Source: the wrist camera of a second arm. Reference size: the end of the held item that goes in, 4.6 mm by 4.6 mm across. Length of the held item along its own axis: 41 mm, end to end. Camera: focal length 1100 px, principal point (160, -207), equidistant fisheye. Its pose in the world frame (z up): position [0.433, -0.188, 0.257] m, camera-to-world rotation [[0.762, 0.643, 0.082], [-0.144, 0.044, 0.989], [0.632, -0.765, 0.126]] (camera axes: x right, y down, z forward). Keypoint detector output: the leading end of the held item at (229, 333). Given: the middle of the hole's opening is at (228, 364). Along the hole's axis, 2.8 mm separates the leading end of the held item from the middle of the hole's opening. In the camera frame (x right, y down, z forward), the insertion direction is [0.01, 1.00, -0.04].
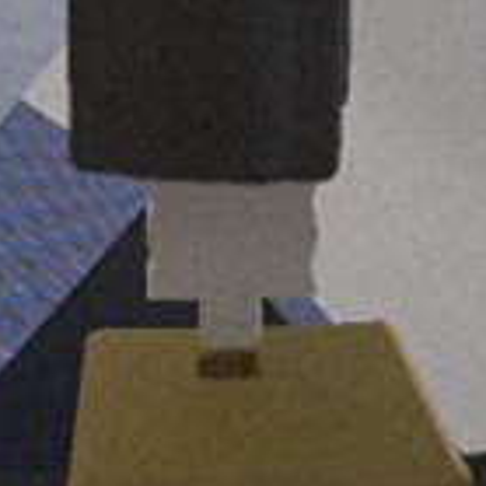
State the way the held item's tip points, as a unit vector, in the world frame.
[0.64, -0.01, -0.77]
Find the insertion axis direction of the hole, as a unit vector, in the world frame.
[0.64, 0.00, -0.76]
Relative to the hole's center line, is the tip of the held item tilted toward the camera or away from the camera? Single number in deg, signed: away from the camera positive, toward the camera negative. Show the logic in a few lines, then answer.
Tip at (229, 333)
10 mm back along its center line: (229, 215)
If it were straight, that would be at (229, 215)
The difference has a component of 0.3 px away from the camera
At about 4.34 px/mm, that's 0.3 / 4.34 = 0.1 mm
Its rear end leans asin(0.1 / 10) = 1° that way, so its tip points toward the camera
=> -1
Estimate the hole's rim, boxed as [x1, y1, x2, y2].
[196, 350, 262, 379]
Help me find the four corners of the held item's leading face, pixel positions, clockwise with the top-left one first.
(198, 322), (255, 320), (261, 344), (200, 346)
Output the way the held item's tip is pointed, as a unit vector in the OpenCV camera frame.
[0.01, 1.00, -0.05]
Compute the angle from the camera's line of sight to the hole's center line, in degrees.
63°
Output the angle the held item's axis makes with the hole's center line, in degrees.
0°
